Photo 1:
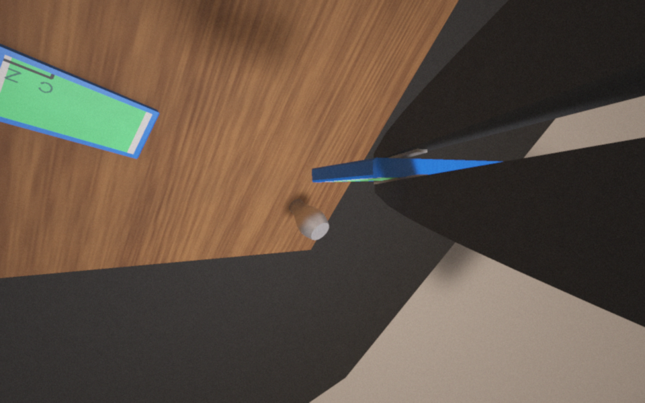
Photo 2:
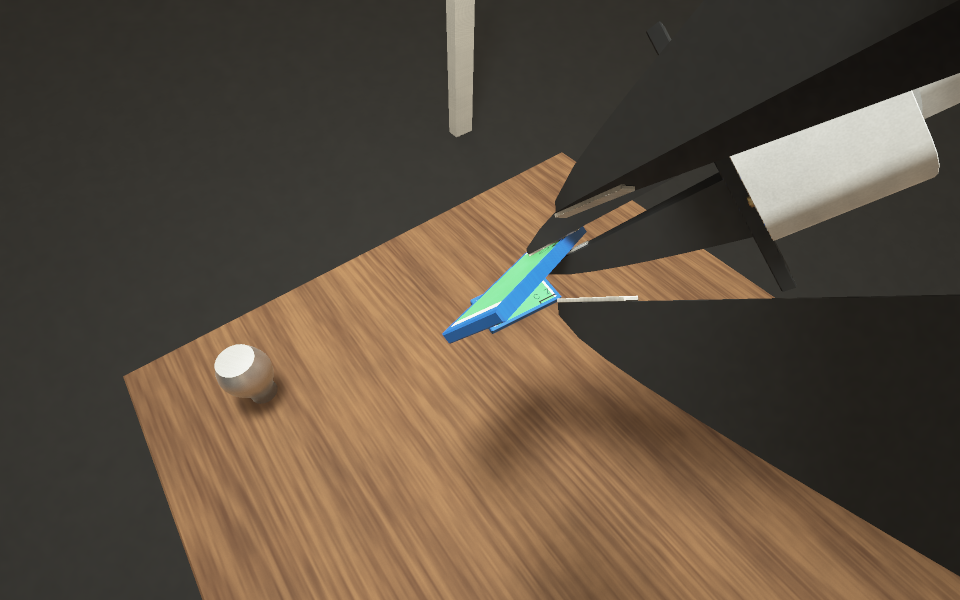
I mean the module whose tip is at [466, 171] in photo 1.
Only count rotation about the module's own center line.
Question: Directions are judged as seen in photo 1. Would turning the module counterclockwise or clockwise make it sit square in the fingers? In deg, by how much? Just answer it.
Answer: 2 deg counterclockwise
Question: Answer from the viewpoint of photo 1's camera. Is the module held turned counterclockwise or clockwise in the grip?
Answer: Clockwise
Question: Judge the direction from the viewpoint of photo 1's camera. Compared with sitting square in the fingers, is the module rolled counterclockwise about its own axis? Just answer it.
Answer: No
